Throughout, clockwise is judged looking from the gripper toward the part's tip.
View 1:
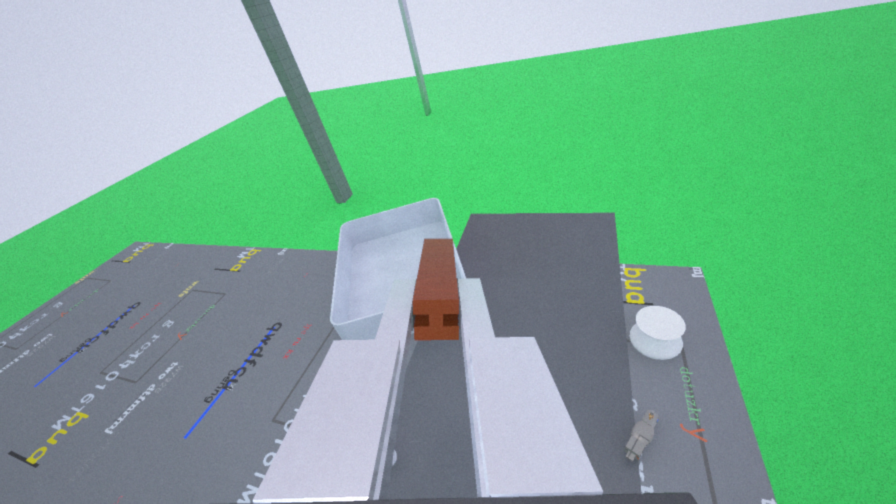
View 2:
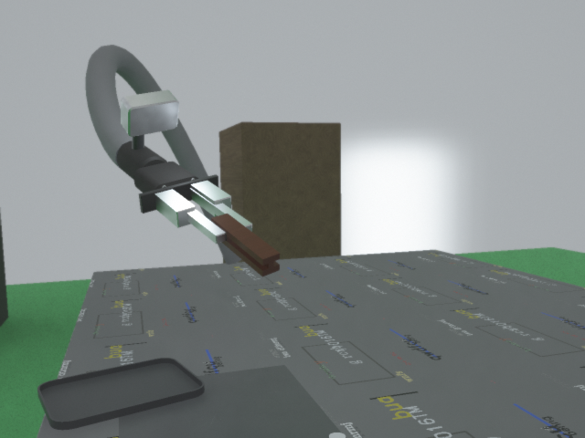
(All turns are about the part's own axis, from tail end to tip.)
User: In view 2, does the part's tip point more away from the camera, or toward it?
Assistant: toward
